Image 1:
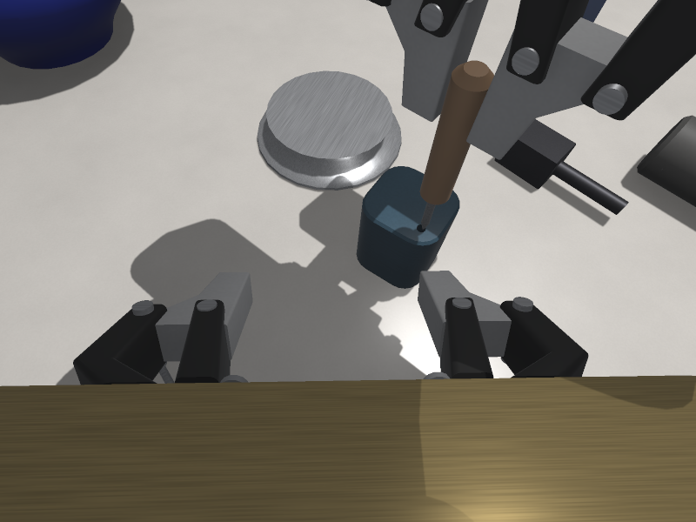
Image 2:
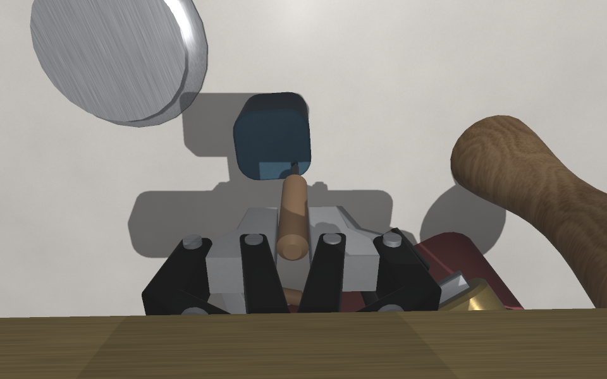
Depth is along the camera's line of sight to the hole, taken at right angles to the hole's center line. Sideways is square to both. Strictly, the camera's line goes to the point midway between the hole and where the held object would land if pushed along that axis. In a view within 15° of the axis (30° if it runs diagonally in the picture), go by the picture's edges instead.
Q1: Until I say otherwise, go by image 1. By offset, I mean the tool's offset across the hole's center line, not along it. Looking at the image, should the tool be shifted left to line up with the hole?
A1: Yes
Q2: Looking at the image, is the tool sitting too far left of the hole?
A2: No
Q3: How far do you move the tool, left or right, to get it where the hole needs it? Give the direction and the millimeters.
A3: 1 mm left
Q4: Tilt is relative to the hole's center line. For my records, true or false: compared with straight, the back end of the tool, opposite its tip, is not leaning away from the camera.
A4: True
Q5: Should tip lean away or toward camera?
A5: toward
